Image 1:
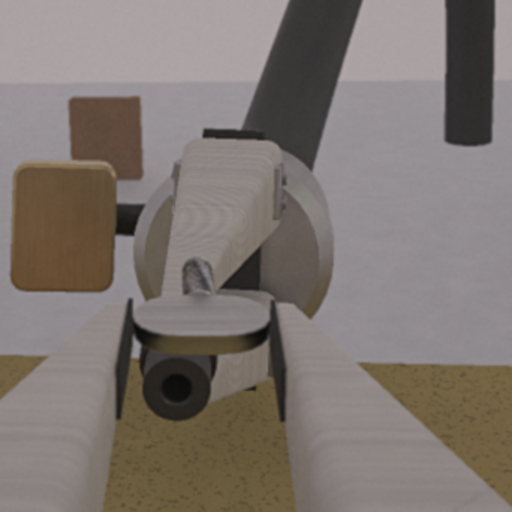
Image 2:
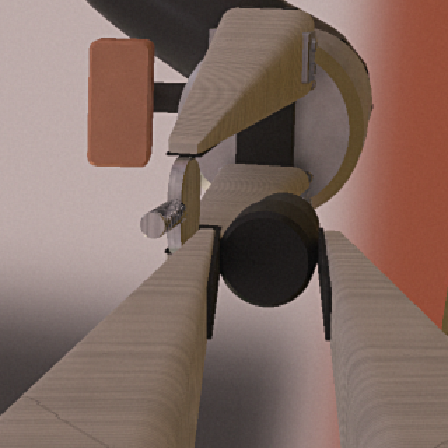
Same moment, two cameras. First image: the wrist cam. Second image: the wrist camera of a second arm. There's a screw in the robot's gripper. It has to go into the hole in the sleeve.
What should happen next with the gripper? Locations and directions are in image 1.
Tilt the screw's back end 2° left and 2° towards the camera, pivoting on its tip. Shift the screw 0.30 cm left and 2.98 cm away from the camera. Then guide it straight in.
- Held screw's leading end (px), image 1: [196, 270]
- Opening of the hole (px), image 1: [176, 389]
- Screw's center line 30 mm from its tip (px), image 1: [202, 339]
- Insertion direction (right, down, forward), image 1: [0.02, -0.22, 0.98]
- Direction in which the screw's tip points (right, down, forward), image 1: [-0.02, -0.26, 0.97]
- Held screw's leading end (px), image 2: [152, 225]
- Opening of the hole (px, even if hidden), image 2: [284, 227]
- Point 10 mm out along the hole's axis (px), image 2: [291, 216]
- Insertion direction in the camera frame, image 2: [-0.17, 0.11, -0.98]
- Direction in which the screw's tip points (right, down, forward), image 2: [-0.21, 0.07, -0.98]
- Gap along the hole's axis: 1.02 cm
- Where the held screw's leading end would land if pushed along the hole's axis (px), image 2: [139, 237]
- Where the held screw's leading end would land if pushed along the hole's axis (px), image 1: [197, 253]
